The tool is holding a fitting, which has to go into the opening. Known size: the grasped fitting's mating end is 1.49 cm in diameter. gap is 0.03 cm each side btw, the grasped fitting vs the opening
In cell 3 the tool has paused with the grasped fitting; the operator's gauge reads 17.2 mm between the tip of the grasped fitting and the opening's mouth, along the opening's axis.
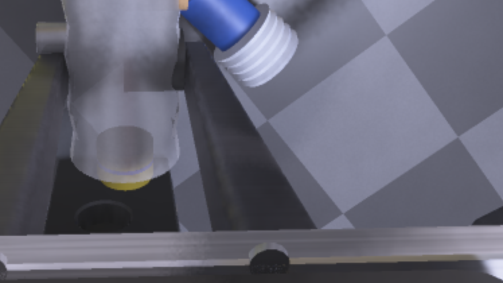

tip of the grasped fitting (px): (125, 174)
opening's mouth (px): (103, 215)
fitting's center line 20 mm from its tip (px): (124, 108)
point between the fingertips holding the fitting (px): (124, 58)
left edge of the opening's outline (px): (76, 216)
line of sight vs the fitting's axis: 55°
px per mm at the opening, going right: 3.5
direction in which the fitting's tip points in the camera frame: [0.01, 0.91, 0.41]
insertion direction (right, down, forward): [0.02, 0.95, 0.31]
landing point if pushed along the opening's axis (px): (126, 229)
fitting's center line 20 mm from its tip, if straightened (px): (124, 104)
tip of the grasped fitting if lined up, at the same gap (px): (101, 161)

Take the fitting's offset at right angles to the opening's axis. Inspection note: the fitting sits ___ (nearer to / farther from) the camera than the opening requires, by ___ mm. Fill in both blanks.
Nearer to, 7.3 mm

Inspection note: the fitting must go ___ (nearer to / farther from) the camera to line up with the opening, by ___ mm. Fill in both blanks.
Farther from, 7.3 mm

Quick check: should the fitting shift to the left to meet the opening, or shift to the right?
It should shift to the left.

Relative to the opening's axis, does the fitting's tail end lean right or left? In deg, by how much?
0°

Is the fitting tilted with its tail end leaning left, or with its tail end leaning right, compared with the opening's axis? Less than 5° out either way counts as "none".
none

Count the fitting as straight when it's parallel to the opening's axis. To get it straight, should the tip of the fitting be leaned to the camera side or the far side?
Lean it 6° to the camera side.

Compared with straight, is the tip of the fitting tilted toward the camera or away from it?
The tip is tilted 6° away from the camera.
